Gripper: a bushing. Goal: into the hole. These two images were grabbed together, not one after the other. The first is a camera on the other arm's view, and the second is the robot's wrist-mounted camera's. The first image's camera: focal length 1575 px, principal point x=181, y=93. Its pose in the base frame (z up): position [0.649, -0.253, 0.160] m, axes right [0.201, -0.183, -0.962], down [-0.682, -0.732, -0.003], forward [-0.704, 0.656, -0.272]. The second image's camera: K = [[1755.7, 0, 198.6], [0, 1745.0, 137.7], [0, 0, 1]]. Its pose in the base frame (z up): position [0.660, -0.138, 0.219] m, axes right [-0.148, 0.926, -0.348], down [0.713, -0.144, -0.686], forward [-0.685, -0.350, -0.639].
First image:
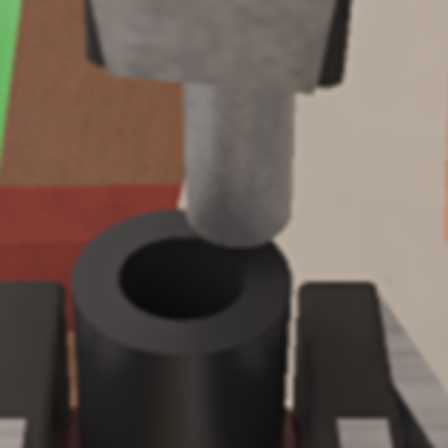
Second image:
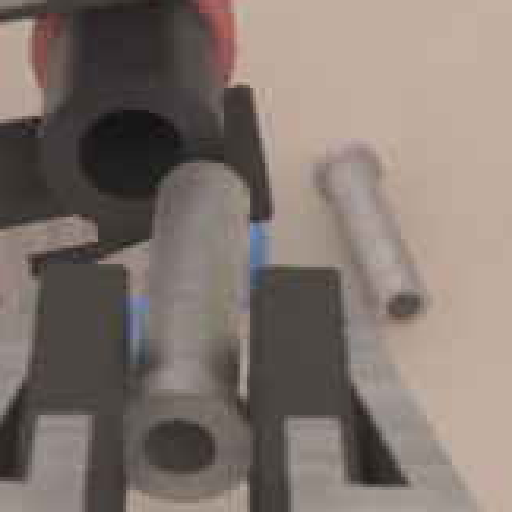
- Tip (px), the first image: x=239, y=209
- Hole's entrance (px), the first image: x=182, y=277
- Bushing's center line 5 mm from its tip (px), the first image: x=239, y=155
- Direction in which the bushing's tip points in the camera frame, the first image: [0.02, 0.78, 0.62]
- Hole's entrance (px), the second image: x=132, y=154
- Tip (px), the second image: x=203, y=199
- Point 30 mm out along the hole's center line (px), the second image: x=131, y=408
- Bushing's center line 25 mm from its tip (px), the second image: x=183, y=407
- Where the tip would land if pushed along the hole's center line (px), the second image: x=202, y=187
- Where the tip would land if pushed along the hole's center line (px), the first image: x=238, y=230

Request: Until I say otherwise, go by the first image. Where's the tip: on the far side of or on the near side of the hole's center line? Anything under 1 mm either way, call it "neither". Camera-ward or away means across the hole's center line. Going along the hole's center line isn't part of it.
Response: Far side

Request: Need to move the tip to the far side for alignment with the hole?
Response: No

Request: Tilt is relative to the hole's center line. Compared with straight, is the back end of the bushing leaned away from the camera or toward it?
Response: Toward the camera

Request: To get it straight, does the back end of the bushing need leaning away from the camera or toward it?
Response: Away from the camera
